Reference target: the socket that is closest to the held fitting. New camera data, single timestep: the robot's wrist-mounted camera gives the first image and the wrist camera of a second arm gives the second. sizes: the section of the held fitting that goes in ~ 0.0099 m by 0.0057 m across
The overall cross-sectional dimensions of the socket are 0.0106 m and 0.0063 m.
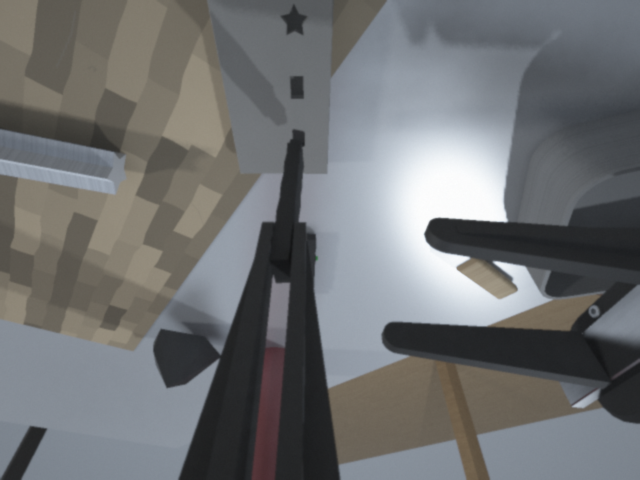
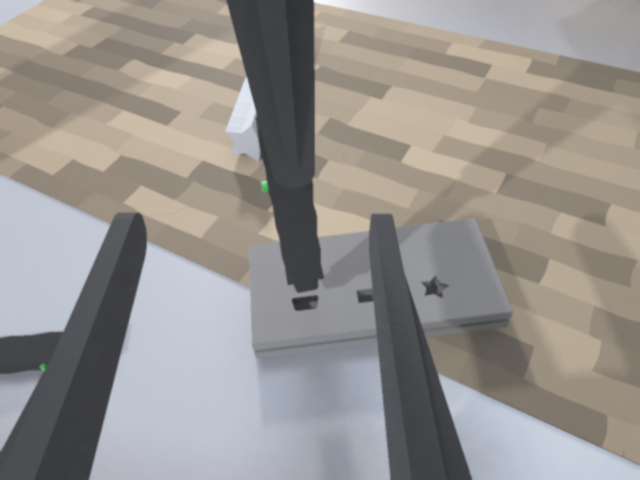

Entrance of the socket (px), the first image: (298, 139)
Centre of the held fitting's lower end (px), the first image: (296, 147)
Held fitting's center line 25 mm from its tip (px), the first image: (293, 178)
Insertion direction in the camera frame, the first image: [-0.01, -0.71, 0.70]
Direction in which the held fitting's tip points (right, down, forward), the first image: [0.01, -0.73, 0.69]
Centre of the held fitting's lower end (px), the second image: (306, 285)
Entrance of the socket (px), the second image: (305, 303)
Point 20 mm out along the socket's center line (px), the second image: (301, 272)
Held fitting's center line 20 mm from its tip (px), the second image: (300, 251)
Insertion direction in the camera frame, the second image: [0.06, 0.64, 0.76]
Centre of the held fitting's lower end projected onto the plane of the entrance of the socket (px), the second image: (308, 301)
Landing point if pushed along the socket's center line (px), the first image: (297, 136)

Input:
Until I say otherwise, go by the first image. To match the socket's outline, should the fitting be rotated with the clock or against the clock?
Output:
with

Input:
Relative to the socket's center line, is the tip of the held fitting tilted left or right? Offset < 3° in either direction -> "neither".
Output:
neither

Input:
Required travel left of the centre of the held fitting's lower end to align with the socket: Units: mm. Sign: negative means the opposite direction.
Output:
-0.6

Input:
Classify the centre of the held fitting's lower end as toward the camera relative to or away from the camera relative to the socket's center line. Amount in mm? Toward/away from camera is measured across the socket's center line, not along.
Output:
Toward, 1.2 mm

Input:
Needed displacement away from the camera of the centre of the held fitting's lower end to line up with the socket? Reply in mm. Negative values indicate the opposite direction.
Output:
1.2

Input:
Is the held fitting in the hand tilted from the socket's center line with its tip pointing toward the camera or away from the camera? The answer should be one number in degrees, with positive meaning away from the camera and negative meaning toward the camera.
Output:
-1.1
